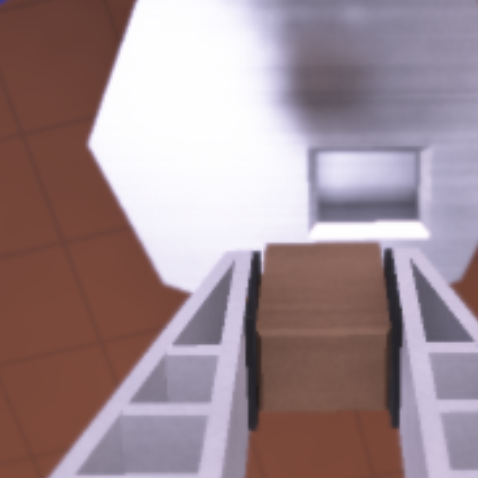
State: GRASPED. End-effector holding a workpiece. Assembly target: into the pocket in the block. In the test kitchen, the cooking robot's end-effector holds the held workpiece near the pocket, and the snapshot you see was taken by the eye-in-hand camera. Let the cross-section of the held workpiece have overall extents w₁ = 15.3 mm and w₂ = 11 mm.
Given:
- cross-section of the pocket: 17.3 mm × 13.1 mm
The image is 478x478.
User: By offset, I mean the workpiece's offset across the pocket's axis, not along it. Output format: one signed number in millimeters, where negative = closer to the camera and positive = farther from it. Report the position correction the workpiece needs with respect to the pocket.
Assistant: 3.5
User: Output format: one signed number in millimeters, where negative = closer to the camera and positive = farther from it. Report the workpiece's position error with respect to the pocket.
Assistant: -3.5
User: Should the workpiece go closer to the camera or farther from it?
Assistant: Farther
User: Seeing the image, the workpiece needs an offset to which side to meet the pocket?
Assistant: The right
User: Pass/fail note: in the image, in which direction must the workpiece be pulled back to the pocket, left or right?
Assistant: Right
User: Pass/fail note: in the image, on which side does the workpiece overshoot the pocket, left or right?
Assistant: Left
